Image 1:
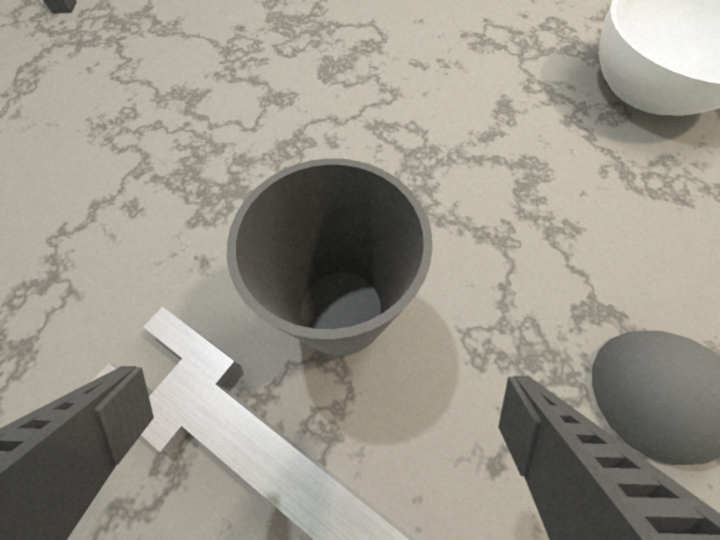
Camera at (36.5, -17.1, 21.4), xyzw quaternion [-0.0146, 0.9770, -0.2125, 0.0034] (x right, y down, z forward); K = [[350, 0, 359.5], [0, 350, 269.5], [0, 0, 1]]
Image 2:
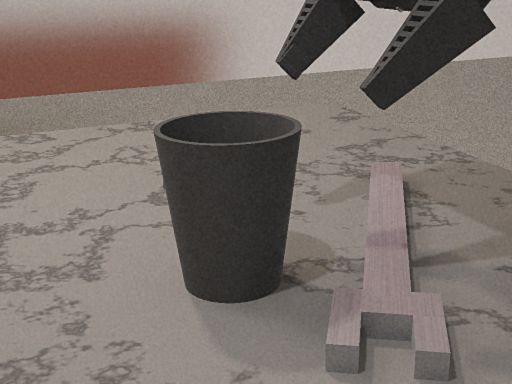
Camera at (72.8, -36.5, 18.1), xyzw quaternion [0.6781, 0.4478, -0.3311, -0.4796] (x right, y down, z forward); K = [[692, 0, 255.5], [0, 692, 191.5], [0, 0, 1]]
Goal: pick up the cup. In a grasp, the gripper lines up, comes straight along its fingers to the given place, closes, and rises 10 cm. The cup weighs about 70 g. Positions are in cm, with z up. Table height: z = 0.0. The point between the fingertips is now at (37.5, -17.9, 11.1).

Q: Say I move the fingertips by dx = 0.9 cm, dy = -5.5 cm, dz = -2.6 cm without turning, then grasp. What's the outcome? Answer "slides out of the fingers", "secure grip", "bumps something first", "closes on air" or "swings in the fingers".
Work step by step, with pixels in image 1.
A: Open fingertips: (200, 256) and (438, 261)
Their height above the table: 8.5 cm
Way in: clear.
The fingers overlap it by 2.0 cm from their tips.
Width at the pads: 8.0 cm
Once gripped, the pads press on it head-on.
Weight: about 70 g
Center of mass: (337, 284)
The pads can hold that.
Answer: secure grip
